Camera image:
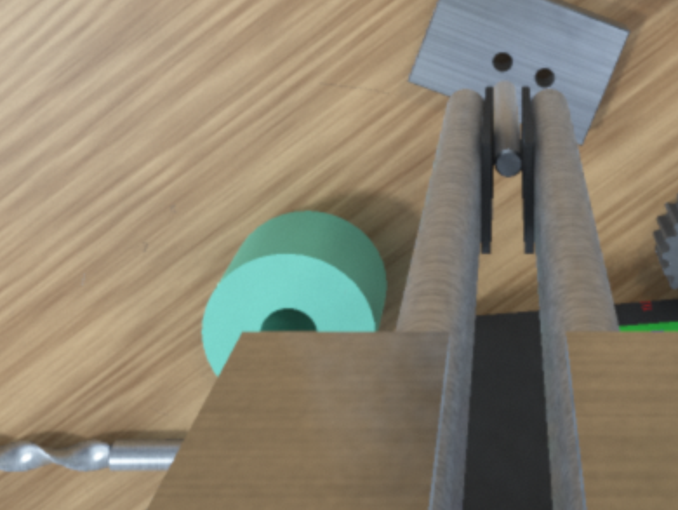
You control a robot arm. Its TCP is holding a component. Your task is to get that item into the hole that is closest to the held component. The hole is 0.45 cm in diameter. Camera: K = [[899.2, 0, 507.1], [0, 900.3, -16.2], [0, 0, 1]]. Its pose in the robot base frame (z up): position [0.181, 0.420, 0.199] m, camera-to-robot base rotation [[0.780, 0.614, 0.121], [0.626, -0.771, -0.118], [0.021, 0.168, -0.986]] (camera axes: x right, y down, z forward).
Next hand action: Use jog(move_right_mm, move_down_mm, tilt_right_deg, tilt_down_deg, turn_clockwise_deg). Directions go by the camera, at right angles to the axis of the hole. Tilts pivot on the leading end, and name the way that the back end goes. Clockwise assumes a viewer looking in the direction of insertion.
jog(0.2, 2.7, 0, 0, 0)
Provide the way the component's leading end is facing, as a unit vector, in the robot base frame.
[0.00, 0.00, -1.00]
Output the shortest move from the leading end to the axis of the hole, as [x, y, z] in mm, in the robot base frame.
[1.8, -2.0, 0.0]
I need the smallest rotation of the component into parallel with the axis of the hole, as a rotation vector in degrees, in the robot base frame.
[0, 0, 0]
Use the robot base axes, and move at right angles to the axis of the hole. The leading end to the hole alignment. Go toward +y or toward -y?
-y
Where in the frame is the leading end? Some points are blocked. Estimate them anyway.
(504, 91)
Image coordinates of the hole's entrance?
(502, 62)
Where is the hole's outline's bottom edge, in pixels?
(502, 72)
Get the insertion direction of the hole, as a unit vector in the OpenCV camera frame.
[-0.02, -0.17, 0.99]
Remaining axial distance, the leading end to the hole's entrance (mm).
Can't tell exactly when looking along the axis: probably 25 to 46 mm. A look from the side would help.
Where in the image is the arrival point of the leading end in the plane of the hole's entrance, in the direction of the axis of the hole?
(501, 49)
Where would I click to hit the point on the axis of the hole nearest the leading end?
(505, 105)
